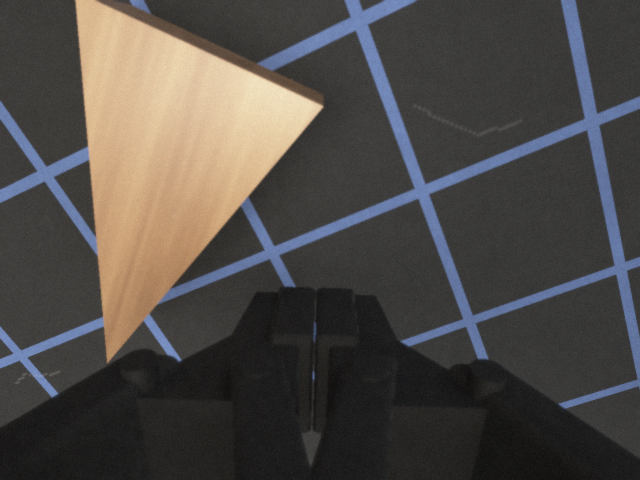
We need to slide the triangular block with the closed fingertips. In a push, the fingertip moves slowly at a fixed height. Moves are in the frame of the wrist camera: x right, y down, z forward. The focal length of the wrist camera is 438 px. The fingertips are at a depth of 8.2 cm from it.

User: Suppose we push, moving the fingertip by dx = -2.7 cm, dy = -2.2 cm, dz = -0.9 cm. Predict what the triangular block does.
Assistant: It slides, and turns clockwise by about 50° (seen from above).

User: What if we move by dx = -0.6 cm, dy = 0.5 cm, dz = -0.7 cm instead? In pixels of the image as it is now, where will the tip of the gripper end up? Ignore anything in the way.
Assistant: (280, 371)
